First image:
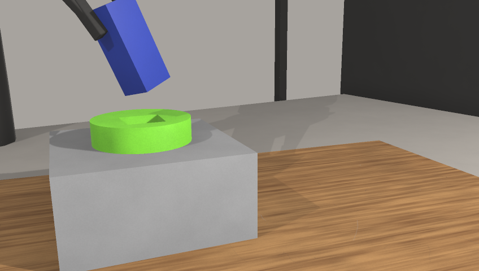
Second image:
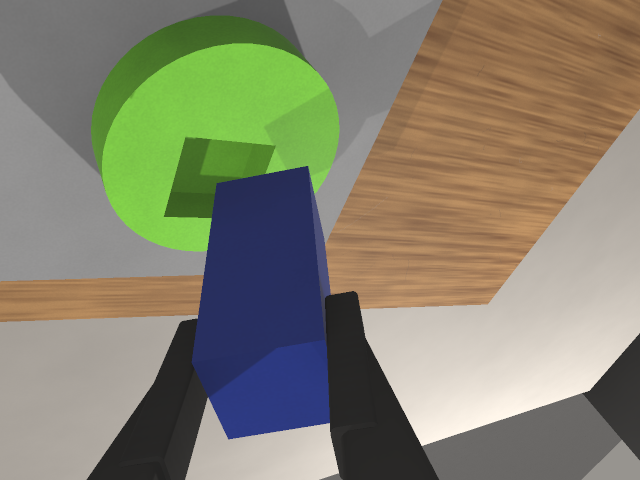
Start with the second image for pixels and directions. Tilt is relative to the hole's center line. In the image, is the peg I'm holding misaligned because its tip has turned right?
Yes
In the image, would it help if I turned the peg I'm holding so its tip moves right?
No
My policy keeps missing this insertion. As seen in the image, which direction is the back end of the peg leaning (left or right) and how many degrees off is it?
Left, 17 degrees
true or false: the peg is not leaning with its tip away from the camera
false
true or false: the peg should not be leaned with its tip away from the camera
true
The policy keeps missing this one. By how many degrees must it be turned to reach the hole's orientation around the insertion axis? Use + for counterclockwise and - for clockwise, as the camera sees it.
-31°
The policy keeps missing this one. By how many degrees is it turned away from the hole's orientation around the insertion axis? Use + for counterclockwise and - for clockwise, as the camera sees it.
31°
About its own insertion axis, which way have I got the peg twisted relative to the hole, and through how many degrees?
Counterclockwise, through 31 degrees.
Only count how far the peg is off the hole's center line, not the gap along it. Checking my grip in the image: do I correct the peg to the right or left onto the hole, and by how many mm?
Left, 9.1 mm
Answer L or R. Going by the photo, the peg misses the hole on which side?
R
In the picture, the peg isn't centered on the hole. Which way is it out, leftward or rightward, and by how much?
Rightward, 9.1 mm
